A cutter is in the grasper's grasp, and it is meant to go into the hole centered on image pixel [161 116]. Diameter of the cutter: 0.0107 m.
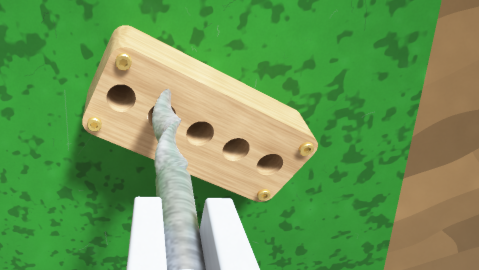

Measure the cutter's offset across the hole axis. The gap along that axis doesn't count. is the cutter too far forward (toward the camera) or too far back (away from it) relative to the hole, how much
too far forward, 8.3 mm

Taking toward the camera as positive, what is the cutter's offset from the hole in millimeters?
8.3 mm

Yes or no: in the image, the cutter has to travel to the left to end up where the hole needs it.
Yes

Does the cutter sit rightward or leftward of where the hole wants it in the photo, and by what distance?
Rightward, 1.7 mm

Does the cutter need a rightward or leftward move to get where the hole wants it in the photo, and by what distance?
Leftward, 1.7 mm
